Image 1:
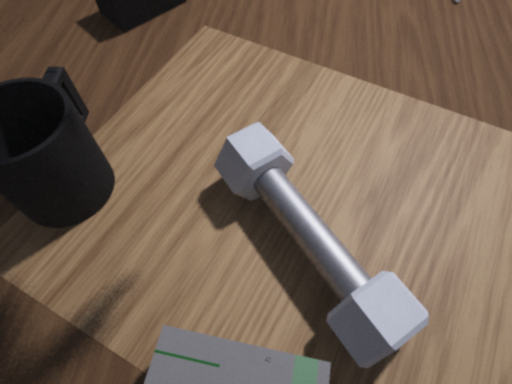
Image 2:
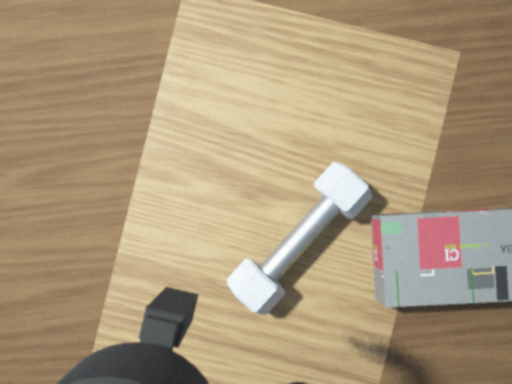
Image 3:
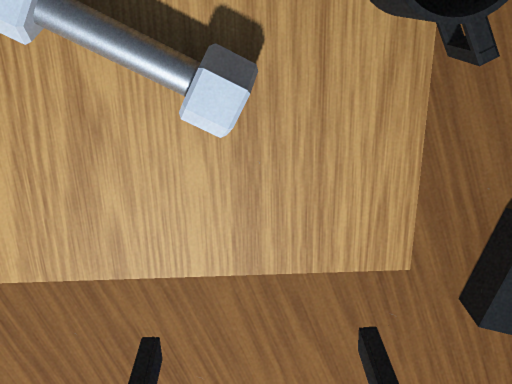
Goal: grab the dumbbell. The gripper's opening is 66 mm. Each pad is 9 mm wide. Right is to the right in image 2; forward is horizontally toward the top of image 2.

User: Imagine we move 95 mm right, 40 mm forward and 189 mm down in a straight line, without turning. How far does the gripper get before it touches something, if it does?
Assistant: About 205 mm
